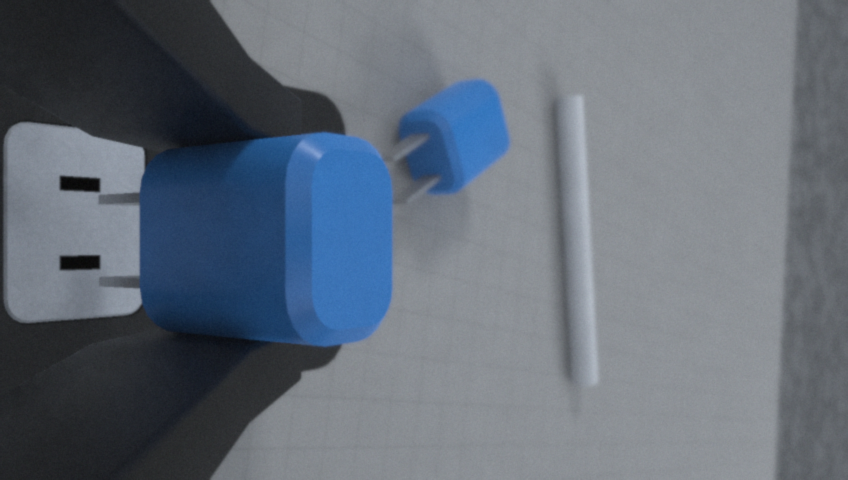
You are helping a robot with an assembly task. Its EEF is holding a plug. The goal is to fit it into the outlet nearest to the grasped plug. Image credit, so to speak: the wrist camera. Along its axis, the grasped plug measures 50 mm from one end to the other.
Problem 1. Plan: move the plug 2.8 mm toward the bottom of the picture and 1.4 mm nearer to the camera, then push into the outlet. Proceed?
Not yet. That move goes the wrong way. Shift the plug 2.8 mm toward the top of the picture and 1.4 mm nearer to the camera. Then guide it straight in.

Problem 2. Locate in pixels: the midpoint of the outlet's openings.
(80, 223)

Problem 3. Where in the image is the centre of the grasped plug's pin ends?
(115, 240)

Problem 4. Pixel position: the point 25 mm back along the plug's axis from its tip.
(219, 240)

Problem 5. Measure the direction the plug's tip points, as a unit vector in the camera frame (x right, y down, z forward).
[-0.80, 0.00, 0.60]

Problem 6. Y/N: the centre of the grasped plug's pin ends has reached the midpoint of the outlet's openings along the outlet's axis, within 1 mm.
No

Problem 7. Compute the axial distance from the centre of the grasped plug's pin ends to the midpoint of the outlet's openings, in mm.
7.4

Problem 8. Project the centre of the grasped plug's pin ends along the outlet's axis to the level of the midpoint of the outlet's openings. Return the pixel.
(88, 240)
